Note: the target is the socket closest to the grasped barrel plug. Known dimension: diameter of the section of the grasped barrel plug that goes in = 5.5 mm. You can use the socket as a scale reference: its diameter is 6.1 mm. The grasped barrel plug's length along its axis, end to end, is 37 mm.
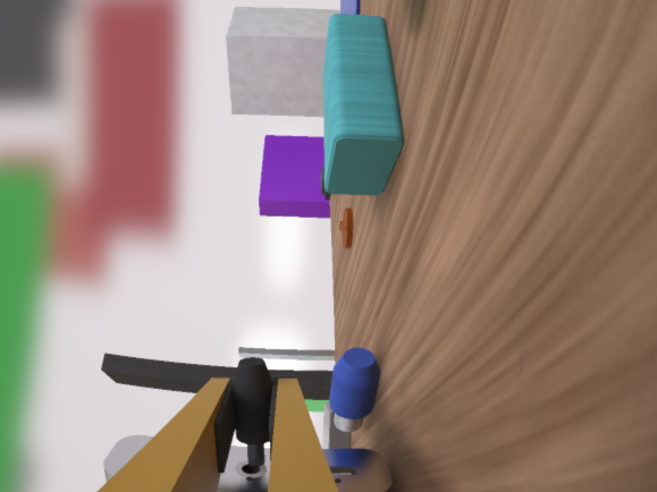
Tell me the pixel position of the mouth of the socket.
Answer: (250, 469)
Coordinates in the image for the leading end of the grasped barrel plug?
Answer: (256, 463)
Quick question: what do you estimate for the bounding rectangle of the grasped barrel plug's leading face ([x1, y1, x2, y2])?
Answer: [250, 460, 262, 466]
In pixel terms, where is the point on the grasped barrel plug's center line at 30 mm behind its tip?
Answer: (252, 383)
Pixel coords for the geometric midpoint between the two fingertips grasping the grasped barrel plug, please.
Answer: (255, 398)
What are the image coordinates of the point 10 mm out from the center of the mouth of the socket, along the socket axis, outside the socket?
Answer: (250, 444)
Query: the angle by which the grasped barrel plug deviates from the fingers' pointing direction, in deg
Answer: 90.0°
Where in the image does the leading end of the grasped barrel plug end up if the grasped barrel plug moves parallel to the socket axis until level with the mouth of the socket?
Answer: (256, 466)
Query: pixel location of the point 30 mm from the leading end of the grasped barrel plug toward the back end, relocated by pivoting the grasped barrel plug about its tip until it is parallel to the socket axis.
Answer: (257, 385)
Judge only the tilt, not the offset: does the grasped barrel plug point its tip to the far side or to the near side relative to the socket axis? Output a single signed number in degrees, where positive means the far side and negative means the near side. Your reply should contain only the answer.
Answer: -3.2
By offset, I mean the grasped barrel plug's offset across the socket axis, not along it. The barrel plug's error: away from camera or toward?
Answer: Away from the camera.
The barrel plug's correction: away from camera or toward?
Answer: Toward the camera.
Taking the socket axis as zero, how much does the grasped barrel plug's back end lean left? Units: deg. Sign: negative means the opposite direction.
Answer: 2.7
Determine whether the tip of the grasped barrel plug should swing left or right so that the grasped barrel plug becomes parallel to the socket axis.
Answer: left
